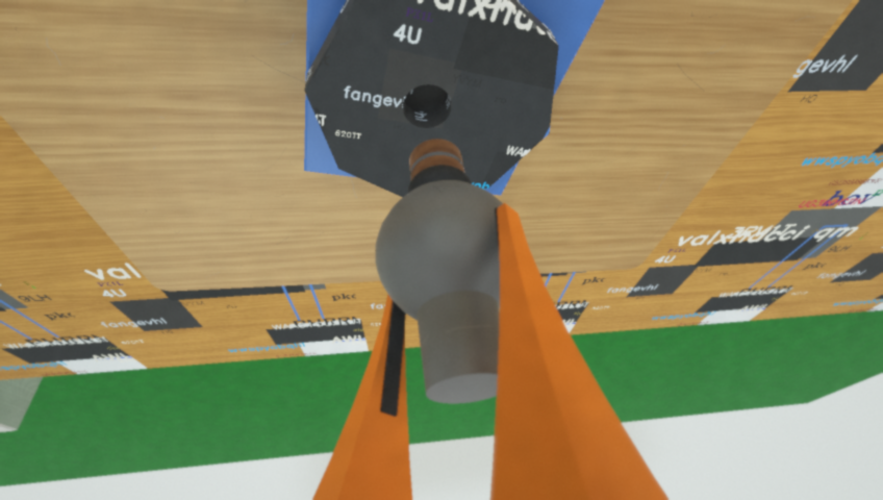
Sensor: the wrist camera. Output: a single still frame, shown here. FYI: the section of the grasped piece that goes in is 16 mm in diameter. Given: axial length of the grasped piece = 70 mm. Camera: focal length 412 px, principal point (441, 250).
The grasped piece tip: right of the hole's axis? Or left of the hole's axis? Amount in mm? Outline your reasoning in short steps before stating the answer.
Tip at (435, 159), hole at (427, 107)
Gap along the axis ≈ 27.1 mm
Pushed straight in, it lands at (427, 106)
Its miss has a component of 0.5 px right
Scale that way ≈ 2.91 px/mm
Offset = 0.5 / 2.91 = 0.2 mm
Answer: Right, 0.2 mm
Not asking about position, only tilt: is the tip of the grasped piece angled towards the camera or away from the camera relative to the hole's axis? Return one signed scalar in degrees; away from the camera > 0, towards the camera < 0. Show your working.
Tip at (435, 159)
50 mm back along its center line: (456, 302)
If it were straight, that would be at (456, 302)
The difference has a component of 0.1 px away from the camera
At about 2.12 px/mm, that's 0.1 / 2.12 = 0.0 mm
Its tail end leans asin(0.0 / 50) = 0° that way
Answer: 0
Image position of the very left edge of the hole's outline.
(402, 110)
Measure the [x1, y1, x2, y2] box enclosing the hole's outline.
[402, 84, 451, 127]
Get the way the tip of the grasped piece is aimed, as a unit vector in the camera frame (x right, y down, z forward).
[-0.11, -0.80, 0.60]
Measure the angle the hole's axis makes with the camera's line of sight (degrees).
34°
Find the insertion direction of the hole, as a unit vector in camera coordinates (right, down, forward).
[-0.11, -0.80, 0.60]
